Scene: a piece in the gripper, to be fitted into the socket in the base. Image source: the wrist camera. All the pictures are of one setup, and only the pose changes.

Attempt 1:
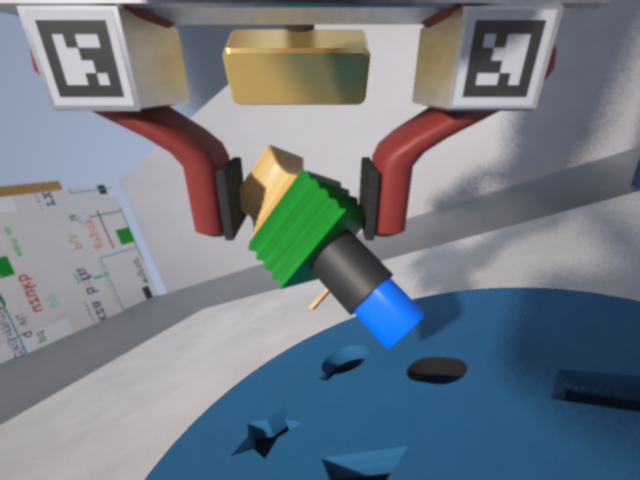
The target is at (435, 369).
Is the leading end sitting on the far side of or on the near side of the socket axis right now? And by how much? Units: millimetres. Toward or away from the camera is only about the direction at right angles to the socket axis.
3.2 mm to the near side
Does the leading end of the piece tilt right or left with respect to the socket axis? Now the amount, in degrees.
24° right
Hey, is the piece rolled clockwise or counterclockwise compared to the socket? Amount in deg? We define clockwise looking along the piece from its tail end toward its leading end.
23° counterclockwise
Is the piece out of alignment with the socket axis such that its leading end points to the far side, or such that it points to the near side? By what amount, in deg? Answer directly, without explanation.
22° to the near side
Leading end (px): (406, 332)
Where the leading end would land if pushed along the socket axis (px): (424, 380)
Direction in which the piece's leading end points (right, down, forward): [0.64, 0.69, -0.33]

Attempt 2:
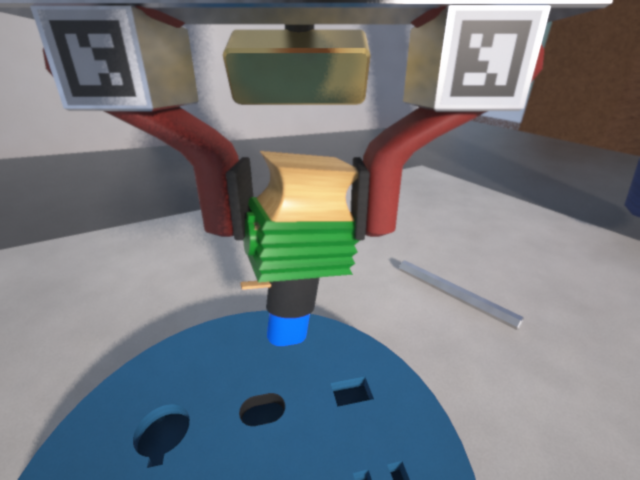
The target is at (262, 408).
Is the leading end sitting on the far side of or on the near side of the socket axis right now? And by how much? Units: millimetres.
7.0 mm to the far side
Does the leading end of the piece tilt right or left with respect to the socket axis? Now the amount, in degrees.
9° left
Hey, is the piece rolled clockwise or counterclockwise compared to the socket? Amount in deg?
9° counterclockwise
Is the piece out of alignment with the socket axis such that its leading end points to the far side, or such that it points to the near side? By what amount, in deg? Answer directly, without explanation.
4° to the near side
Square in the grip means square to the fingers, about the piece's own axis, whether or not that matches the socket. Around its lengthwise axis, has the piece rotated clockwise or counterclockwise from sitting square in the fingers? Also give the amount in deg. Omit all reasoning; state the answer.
22° counterclockwise
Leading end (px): (286, 336)
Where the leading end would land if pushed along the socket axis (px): (289, 385)
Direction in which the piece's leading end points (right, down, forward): [-0.15, 0.90, 0.40]

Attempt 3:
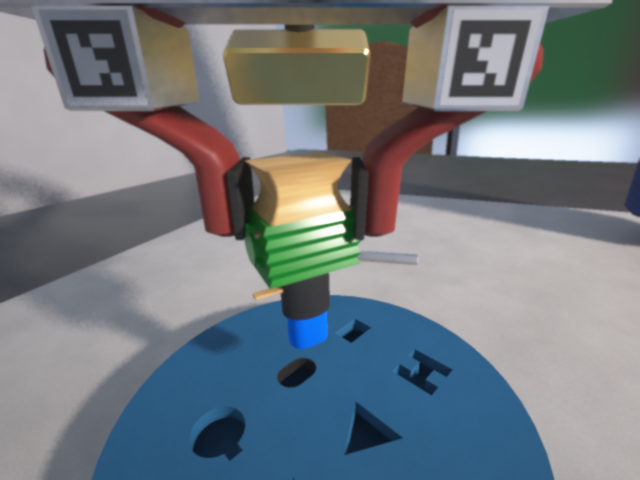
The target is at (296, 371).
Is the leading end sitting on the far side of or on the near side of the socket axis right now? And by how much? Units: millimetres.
6.4 mm to the near side
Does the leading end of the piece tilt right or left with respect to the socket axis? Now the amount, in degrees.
1° left
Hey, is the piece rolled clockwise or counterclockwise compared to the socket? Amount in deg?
17° clockwise
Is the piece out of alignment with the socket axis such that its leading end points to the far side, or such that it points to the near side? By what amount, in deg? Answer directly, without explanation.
0°
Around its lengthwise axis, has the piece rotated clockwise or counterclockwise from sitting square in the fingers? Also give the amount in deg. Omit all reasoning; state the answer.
27° counterclockwise
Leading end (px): (308, 338)
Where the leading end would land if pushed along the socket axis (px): (312, 384)
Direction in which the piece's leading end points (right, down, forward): [0.04, 0.92, 0.40]

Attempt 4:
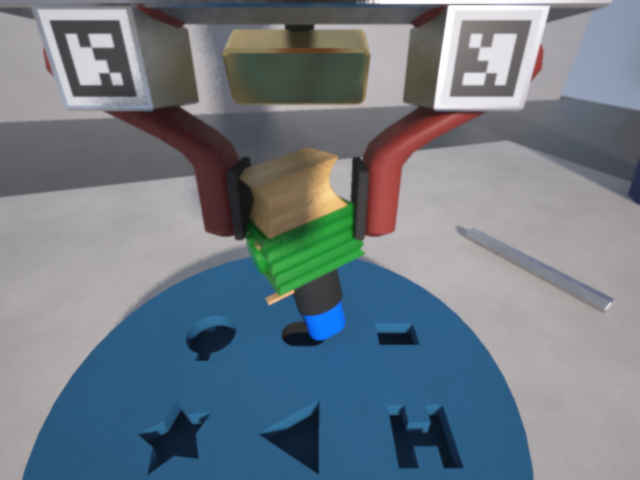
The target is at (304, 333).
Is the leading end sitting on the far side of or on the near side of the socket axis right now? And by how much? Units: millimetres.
0.5 mm to the near side
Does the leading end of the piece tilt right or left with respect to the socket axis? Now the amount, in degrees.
12° right
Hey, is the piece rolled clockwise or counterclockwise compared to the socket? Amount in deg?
28° counterclockwise
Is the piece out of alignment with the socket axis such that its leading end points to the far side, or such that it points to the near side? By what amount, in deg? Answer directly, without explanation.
3° to the near side
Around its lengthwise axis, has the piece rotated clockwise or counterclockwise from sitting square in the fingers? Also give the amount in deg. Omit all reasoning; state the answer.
28° counterclockwise
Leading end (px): (327, 327)
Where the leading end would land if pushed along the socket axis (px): (327, 334)
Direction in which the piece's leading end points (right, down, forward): [0.20, 0.85, 0.49]

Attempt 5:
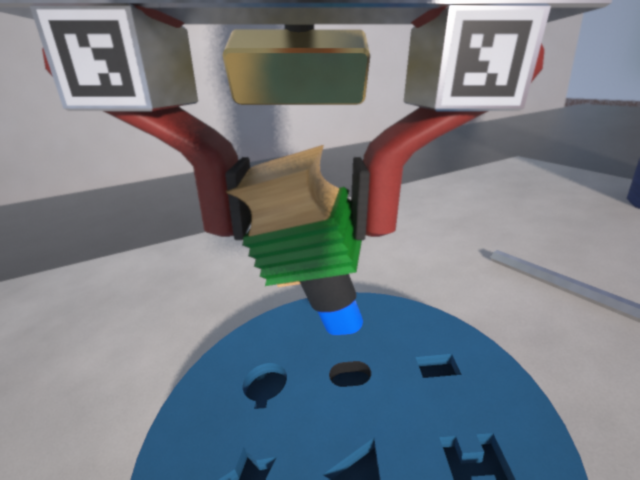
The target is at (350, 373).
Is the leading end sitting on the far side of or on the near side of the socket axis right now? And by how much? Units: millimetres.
0.1 mm to the far side
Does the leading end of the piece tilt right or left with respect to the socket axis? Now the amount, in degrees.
12° right
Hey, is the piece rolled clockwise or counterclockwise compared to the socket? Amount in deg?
13° clockwise
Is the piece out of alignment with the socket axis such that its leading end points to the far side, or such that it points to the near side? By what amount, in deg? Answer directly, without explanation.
2° to the far side
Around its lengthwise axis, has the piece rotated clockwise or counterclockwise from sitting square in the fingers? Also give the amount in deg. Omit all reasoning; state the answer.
12° clockwise
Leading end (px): (344, 325)
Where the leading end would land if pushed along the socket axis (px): (350, 373)
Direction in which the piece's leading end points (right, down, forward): [0.34, 0.82, 0.46]
